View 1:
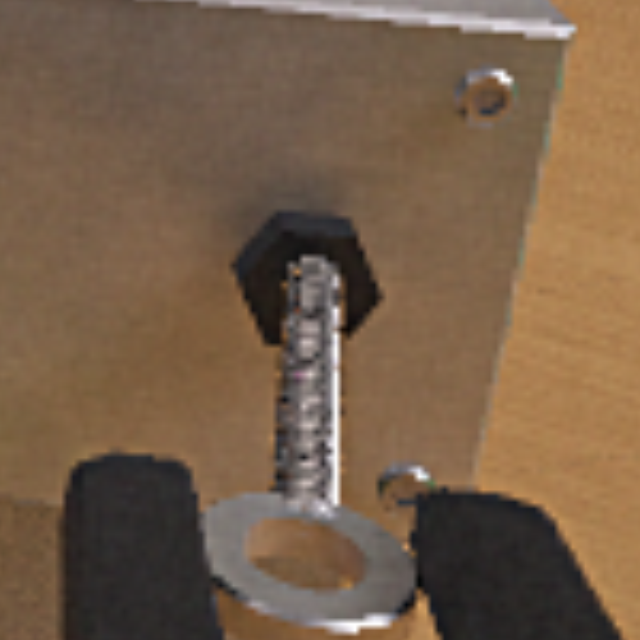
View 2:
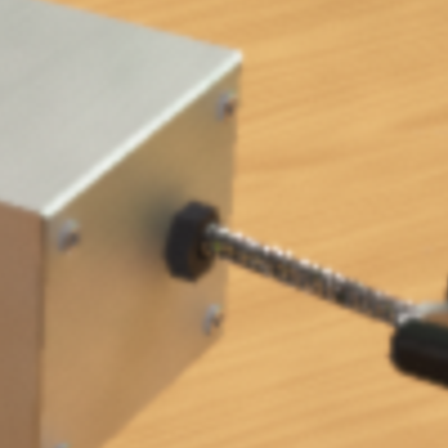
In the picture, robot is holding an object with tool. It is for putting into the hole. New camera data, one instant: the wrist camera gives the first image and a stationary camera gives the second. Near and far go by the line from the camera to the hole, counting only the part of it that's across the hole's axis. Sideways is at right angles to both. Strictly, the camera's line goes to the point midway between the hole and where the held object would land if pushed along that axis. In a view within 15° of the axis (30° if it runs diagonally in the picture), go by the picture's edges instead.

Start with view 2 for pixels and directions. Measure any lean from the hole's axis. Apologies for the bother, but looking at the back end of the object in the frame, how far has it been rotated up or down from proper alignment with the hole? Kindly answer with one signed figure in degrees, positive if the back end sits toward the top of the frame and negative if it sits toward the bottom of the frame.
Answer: -5.0°
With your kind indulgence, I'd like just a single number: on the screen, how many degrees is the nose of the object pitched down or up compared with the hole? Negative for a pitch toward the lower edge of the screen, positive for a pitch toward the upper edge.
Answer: +5.0°
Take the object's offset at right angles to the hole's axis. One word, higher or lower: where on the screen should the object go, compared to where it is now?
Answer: lower
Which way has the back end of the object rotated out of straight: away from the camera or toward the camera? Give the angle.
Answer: Toward the camera, 8.5°
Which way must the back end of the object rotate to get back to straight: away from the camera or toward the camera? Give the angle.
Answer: Away from the camera, 8.5°
